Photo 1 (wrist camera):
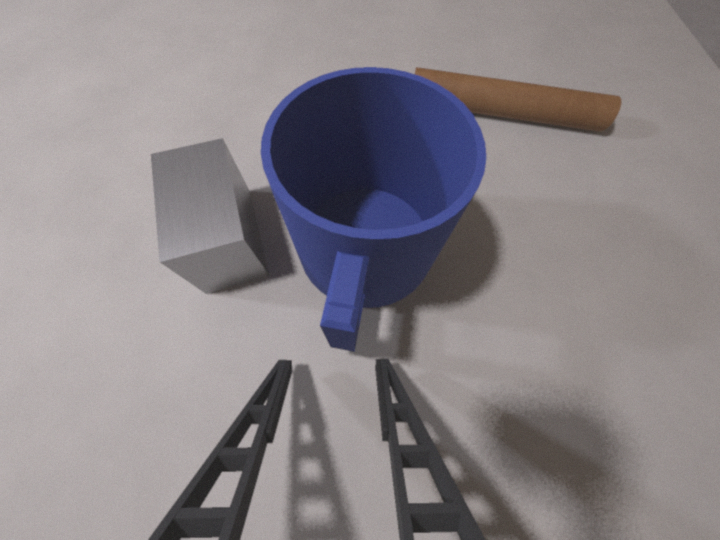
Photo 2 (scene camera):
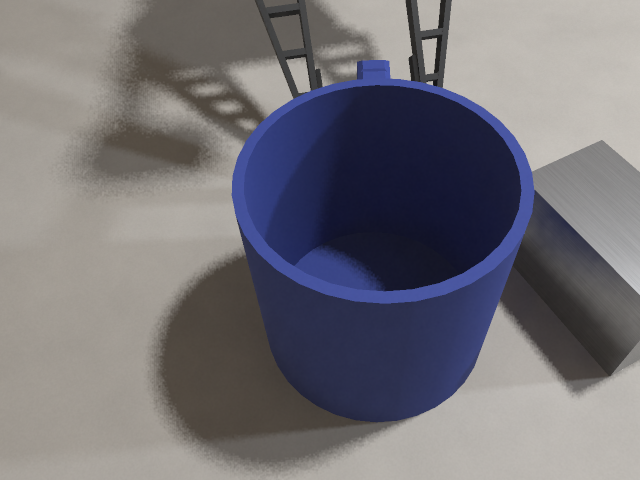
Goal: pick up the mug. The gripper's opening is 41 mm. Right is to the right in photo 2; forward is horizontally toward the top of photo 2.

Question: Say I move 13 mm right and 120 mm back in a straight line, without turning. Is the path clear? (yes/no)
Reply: no
